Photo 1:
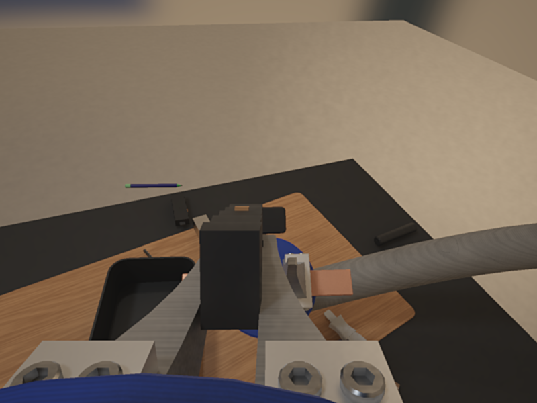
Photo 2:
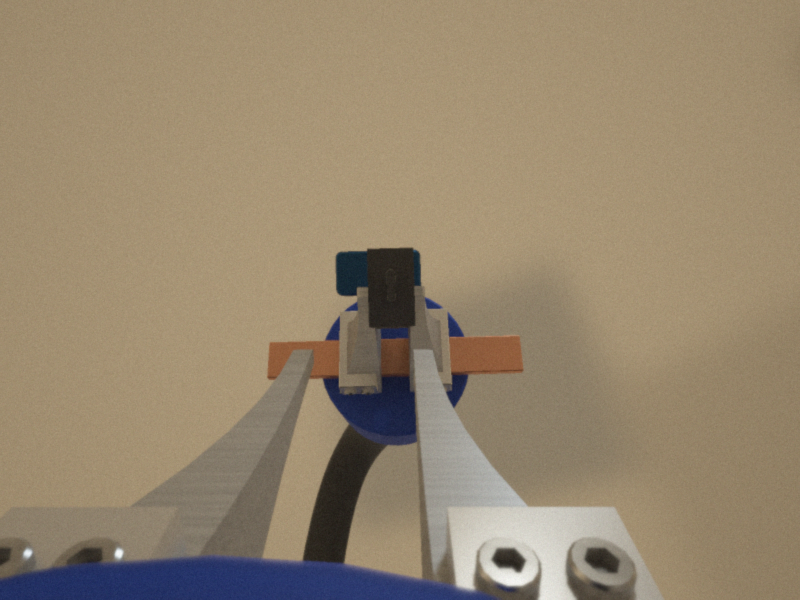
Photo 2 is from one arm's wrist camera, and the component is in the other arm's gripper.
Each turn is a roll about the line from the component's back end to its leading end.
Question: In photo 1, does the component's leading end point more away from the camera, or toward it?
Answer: away

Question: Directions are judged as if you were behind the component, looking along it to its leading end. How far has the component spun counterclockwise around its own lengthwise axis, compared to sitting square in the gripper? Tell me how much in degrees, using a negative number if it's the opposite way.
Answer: 0
